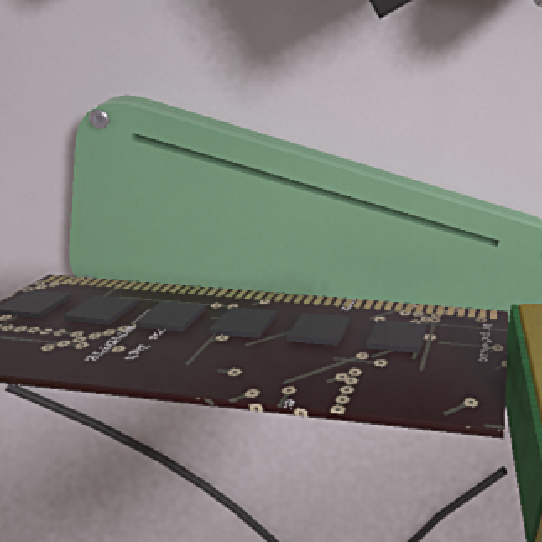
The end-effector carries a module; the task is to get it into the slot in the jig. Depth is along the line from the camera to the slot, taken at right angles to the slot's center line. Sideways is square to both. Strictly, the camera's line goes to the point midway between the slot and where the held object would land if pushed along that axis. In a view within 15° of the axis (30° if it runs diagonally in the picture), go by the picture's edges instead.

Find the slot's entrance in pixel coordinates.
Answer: (324, 192)

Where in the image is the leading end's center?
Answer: (266, 294)

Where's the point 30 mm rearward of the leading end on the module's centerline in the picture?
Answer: (195, 373)

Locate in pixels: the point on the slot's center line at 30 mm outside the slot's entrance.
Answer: (307, 248)

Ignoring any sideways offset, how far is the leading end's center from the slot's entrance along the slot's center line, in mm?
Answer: 42.3 mm

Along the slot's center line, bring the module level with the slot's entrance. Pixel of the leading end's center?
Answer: (299, 206)

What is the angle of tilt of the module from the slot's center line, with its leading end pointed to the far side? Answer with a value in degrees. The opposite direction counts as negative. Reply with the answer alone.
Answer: 5

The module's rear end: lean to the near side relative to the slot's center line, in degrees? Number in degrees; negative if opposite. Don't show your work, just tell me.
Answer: 5

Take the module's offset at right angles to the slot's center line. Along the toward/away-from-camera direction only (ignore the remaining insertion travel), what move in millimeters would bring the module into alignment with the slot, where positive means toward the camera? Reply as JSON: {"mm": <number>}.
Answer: {"mm": 6.0}

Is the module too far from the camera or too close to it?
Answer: Too far from the camera, by 6.0 mm.

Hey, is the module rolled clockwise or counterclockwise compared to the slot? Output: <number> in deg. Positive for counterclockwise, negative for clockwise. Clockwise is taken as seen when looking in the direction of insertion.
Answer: 18

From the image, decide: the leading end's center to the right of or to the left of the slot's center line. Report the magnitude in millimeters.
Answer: left, 5.0 mm

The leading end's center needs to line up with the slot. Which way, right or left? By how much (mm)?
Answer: right, 5.0 mm
